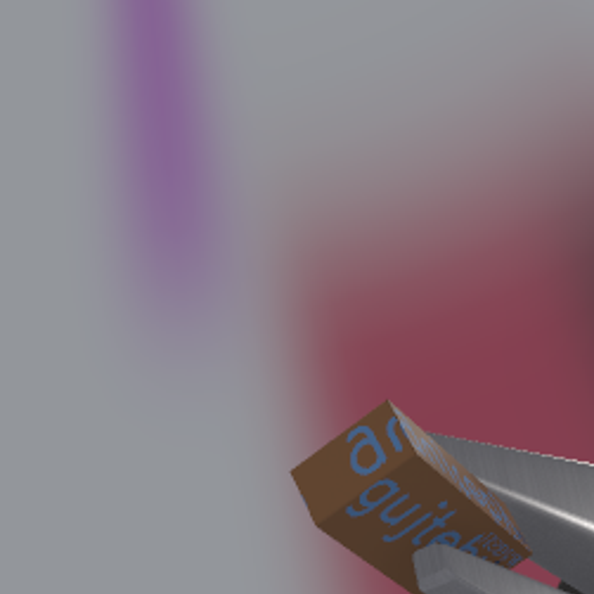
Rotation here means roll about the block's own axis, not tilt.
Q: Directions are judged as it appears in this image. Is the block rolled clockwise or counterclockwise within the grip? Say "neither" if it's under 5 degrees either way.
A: Counterclockwise
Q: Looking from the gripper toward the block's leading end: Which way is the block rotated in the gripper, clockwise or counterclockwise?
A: Clockwise
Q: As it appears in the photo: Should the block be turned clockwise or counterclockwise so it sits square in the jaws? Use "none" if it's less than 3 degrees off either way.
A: Clockwise
